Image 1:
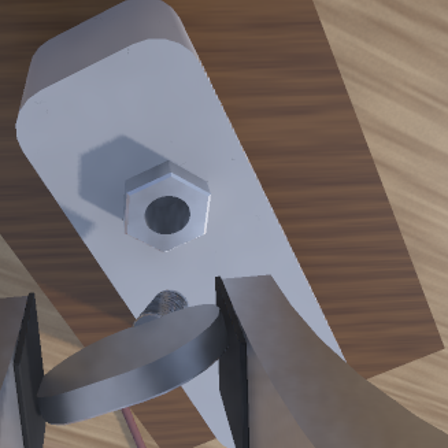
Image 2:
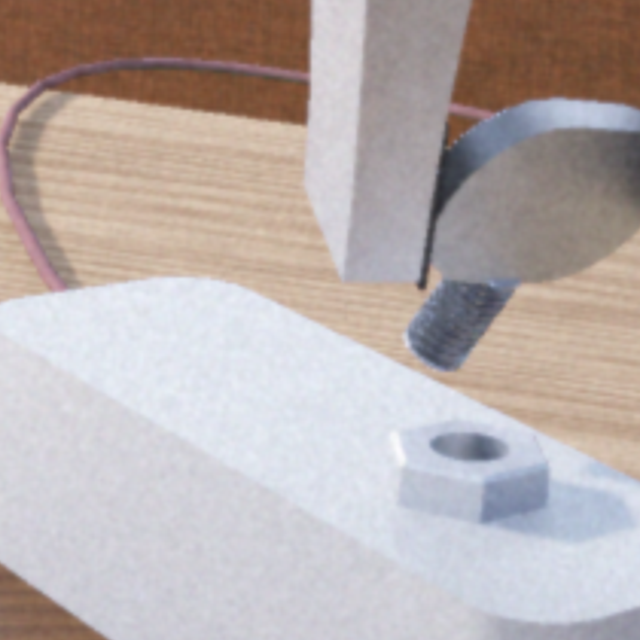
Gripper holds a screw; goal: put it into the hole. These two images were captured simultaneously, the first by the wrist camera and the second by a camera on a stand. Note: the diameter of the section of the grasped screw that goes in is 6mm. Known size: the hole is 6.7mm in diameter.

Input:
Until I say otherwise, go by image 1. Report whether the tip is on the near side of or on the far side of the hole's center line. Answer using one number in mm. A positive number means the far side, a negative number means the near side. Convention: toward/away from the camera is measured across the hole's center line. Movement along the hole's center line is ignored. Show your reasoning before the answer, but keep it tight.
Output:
Image 1: tip at (171, 308), hole at (167, 215)
Image 2: tip at (431, 349), hole at (470, 446)
Let g be the gap along the axis, d the offset away from image 1's camera, and s the offset to the right in image 1
s ≈ -1.8 mm
In image 1 it looks 13.6 mm out along the axis: 0.57 g + 0.82 d + 0.01 s = 13.6
In image 2 it looks 8.1 mm out along the axis: 0.94 g + 0.32 d - 0.14 s = 8.1
Solving: g = 3.5 mm, d = 14.2 mm
=> 14.2
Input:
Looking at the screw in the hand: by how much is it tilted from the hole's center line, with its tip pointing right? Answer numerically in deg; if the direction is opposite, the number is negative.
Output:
18
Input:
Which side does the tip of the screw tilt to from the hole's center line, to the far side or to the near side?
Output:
Far side
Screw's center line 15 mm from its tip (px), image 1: (140, 349)
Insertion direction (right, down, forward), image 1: [-0.06, -0.43, 0.90]
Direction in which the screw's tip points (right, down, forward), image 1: [0.32, -0.07, 0.94]
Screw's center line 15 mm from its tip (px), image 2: (521, 224)
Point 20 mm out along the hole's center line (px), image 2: (490, 211)
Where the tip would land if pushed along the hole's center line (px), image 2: (428, 387)
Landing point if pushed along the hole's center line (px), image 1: (169, 292)
